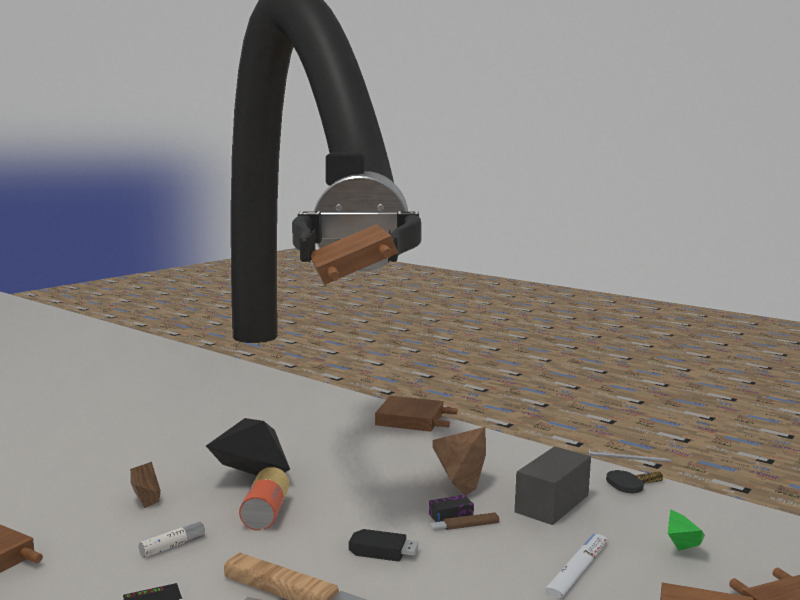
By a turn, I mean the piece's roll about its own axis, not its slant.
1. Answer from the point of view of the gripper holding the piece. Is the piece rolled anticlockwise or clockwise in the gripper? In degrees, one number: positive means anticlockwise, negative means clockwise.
-21
